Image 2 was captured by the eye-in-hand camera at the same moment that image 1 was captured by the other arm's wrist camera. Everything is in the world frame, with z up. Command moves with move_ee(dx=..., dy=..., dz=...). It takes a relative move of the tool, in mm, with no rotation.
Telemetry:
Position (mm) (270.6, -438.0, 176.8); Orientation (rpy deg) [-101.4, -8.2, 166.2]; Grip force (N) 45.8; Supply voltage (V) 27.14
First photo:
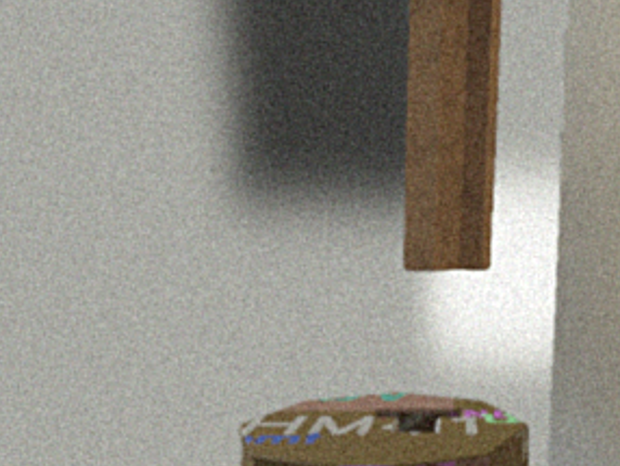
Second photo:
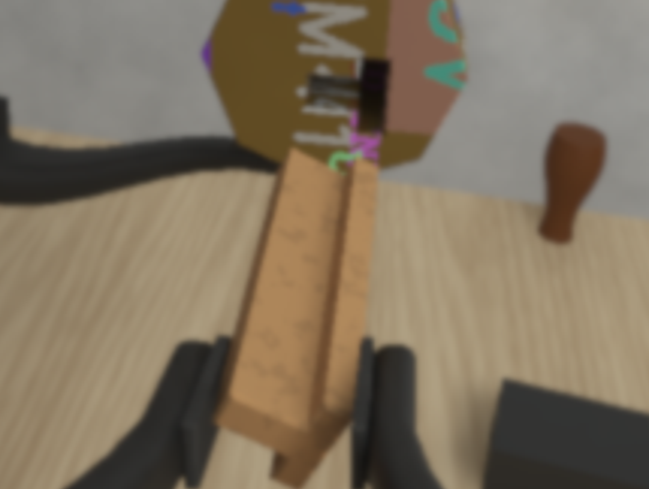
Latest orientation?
[-101.4, -8.2, 166.2]
